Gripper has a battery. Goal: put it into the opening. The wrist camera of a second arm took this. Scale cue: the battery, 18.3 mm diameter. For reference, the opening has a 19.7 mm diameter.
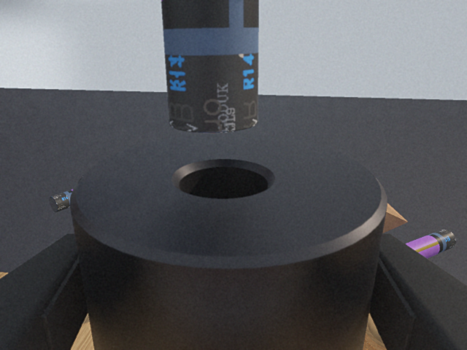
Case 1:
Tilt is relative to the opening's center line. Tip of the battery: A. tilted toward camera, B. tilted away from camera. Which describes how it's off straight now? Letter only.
A
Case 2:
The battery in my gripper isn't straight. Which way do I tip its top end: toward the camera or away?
Toward the camera.
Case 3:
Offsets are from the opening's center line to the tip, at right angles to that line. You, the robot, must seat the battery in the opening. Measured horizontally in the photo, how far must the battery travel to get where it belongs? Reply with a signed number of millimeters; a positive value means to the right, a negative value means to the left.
+2 mm
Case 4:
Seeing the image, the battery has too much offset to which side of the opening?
The left
